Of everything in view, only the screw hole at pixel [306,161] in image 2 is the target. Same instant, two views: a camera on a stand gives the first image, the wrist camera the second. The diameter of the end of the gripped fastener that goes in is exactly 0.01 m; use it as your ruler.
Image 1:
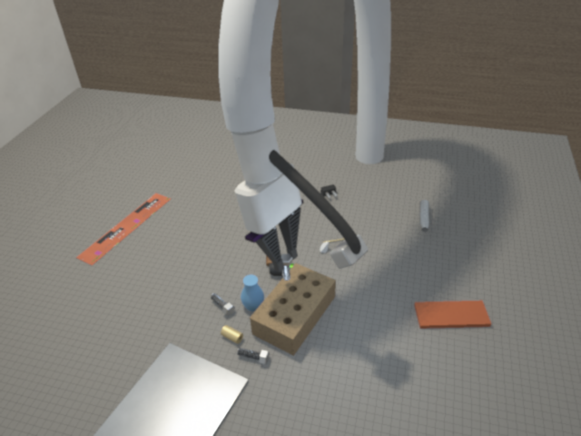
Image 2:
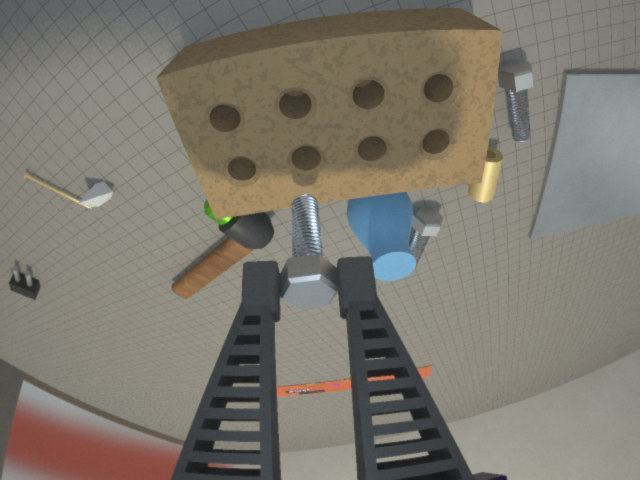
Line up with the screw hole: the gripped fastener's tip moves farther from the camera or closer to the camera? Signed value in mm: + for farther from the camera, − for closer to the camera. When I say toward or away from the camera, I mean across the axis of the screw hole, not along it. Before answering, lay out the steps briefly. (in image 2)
Image 2: tip at (305, 204), screw hole at (306, 161)
Image 1: tip at (286, 278), screw hole at (292, 287)
Let g be the gap along the axis, d the offset away from image 2's camera, and s the offset to the right in image 2
s ≈ -1.1 mm
In image 2 it looks 15.4 mm out along the axis: 0.56 g + 0.83 d + 0.01 s = 15.4
In image 1 it looks -7.5 mm across the axis (right is positive): -0.76 d - 0.65 s = -7.5
Solving: g = 11.5 mm, d = 10.8 mm
Answer: -10.8
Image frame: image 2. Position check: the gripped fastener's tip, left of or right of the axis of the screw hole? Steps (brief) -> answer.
Tip at (305, 204), screw hole at (306, 161)
Gap along the axis ≈ 11.3 mm
Pushed straight in, it lands at (304, 184)
Its miss has a component of 3.1 px left
Scale that way ≈ 2.69 px/mm
Offset = 3.1 / 2.69 = 1.2 mm
Answer: Left
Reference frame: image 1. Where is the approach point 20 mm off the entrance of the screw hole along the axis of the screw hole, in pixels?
(292, 277)
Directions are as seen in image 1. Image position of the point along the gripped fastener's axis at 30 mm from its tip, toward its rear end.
(285, 262)
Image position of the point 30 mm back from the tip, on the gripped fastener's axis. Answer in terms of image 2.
(308, 269)
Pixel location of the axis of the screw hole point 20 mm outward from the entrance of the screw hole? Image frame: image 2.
(308, 196)
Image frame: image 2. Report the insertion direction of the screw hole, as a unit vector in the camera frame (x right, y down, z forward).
[-0.06, -0.73, 0.68]
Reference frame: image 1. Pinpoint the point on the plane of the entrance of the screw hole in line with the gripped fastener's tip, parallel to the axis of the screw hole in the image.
(287, 283)
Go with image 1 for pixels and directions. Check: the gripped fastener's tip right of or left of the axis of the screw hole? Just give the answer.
Left
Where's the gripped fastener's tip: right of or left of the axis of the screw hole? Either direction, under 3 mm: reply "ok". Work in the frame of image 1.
Left
